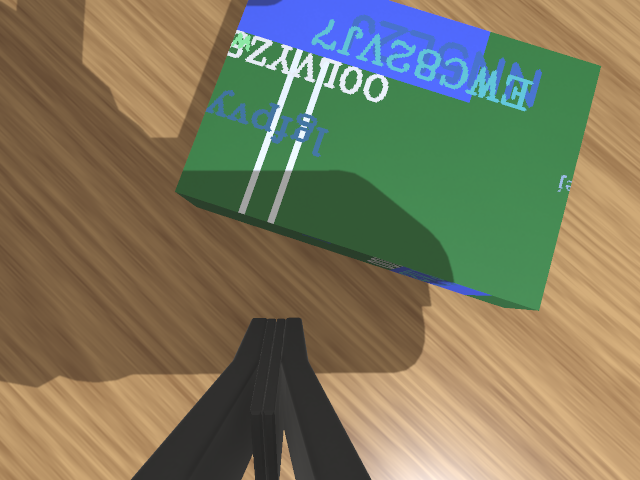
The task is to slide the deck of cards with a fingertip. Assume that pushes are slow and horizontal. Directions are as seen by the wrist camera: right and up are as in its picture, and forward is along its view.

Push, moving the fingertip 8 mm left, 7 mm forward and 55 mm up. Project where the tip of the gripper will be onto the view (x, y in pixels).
(254, 156)

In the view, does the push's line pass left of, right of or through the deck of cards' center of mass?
Left of it

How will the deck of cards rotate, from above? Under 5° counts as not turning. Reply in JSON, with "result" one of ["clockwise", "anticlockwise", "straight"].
{"result": "clockwise"}
